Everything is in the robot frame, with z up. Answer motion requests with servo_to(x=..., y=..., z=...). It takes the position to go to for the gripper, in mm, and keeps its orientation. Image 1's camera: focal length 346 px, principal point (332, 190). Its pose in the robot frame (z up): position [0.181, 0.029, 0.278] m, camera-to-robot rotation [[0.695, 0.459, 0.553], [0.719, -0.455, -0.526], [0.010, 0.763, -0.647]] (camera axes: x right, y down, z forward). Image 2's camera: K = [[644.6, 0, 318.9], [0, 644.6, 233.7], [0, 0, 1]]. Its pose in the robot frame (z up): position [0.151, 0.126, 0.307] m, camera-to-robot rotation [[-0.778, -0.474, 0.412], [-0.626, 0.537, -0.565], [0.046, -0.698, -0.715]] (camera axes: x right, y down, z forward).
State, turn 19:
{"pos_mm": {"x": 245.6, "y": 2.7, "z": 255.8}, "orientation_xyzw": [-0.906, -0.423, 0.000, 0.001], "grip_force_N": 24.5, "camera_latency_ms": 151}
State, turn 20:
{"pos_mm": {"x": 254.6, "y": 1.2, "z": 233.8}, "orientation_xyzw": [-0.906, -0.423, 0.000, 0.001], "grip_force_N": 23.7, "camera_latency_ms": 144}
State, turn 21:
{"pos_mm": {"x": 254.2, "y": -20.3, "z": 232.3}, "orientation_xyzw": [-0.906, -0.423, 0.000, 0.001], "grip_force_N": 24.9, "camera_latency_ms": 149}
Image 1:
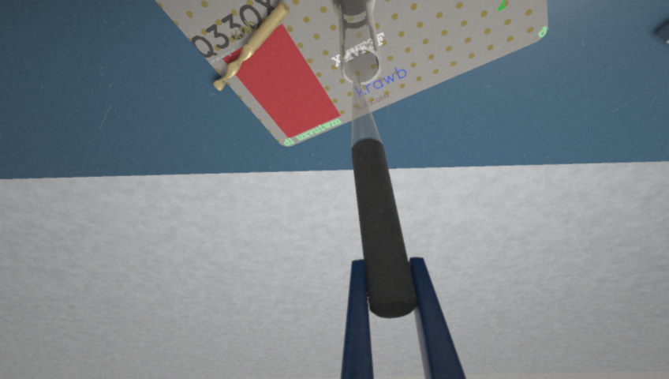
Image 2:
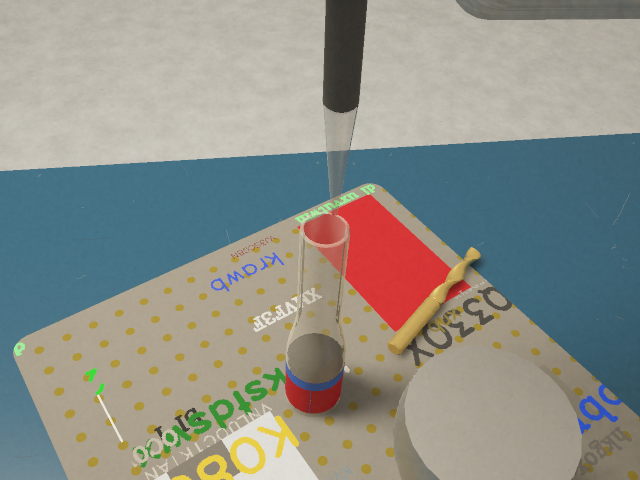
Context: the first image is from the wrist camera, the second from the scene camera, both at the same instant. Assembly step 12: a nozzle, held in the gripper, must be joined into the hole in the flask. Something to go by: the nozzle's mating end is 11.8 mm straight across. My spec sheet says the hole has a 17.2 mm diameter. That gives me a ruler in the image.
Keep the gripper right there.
servo_to(x=254.2, y=-20.3, z=232.3)
